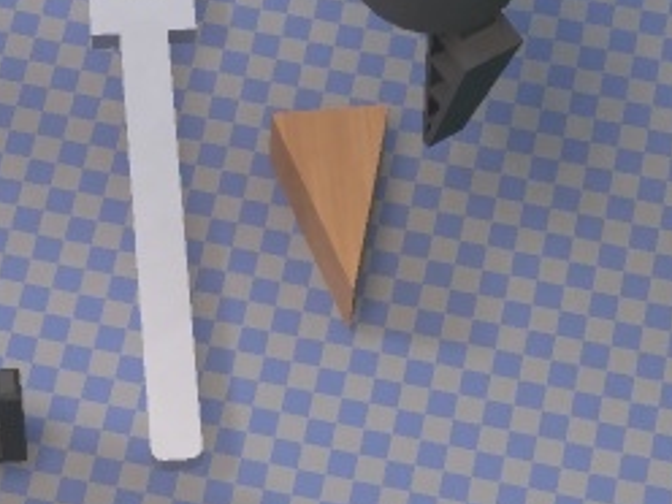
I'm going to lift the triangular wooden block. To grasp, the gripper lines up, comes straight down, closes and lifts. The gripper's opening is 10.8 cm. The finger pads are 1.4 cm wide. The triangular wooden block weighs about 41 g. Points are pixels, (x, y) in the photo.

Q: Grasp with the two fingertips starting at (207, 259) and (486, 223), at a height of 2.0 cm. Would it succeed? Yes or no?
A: Yes
